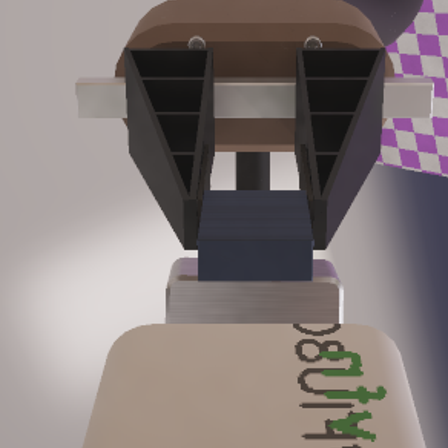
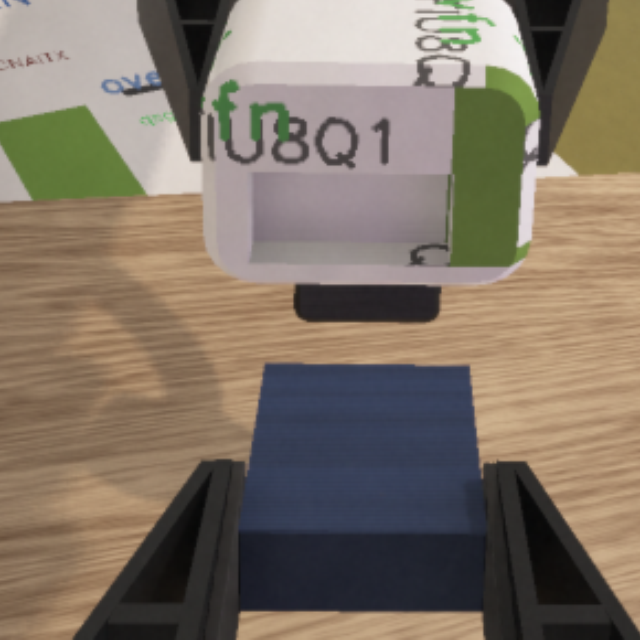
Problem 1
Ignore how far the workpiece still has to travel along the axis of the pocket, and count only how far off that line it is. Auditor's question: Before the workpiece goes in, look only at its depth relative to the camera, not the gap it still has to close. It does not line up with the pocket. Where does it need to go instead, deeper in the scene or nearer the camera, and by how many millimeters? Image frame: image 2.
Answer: Nearer the camera, 2.3 mm

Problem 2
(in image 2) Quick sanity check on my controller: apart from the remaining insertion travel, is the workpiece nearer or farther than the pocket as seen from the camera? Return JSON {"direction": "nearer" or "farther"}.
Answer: {"direction": "farther"}

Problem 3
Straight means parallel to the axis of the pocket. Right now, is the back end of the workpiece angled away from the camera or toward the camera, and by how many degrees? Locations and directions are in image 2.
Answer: Toward the camera, 2 degrees

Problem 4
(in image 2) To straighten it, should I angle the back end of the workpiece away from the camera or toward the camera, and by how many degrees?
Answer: Away from the camera, 2 degrees

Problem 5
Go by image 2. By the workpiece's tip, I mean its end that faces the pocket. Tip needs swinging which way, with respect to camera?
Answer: Toward the camera.

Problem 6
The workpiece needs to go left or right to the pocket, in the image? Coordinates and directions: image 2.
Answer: Left

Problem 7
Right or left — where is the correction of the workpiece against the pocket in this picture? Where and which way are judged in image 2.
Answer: Left

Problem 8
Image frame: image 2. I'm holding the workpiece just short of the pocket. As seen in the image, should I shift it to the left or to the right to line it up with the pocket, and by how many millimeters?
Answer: To the left, 2.6 mm
